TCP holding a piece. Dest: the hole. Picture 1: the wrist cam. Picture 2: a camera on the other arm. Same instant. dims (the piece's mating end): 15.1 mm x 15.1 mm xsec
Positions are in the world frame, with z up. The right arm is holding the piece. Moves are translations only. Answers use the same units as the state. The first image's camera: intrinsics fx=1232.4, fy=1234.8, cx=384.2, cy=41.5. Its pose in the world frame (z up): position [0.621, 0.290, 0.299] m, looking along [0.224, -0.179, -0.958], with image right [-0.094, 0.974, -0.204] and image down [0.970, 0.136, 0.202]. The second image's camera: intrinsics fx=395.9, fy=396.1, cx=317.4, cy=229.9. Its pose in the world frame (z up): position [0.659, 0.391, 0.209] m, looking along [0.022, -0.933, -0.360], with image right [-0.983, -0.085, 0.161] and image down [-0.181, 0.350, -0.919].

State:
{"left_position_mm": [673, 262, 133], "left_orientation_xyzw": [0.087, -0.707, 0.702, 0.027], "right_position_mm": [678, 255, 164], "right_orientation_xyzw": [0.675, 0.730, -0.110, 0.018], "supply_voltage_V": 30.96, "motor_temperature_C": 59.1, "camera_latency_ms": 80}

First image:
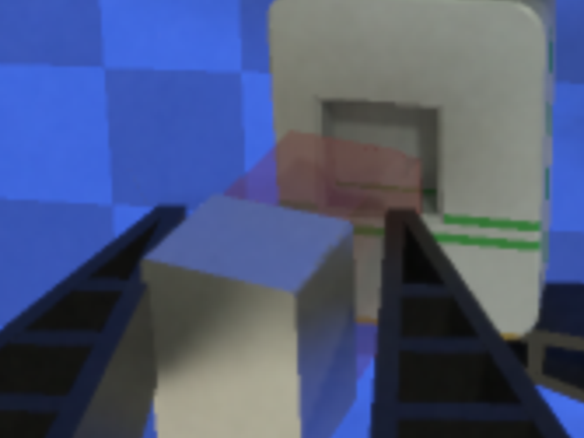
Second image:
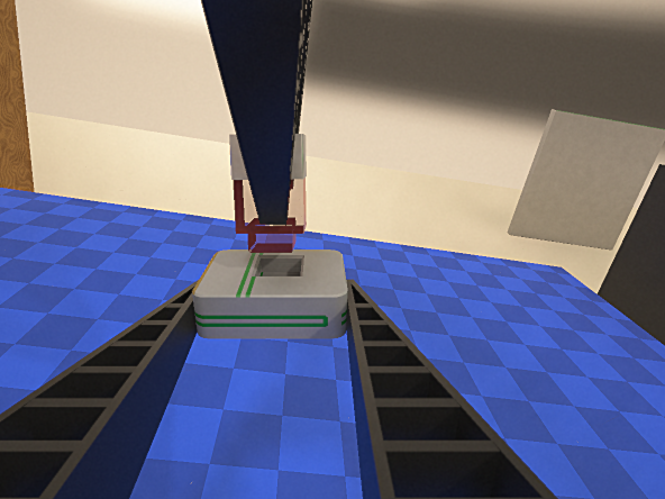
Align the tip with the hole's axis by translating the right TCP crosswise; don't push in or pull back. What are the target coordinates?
[676, 255, 164]
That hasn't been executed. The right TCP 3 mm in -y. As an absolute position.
[678, 252, 164]
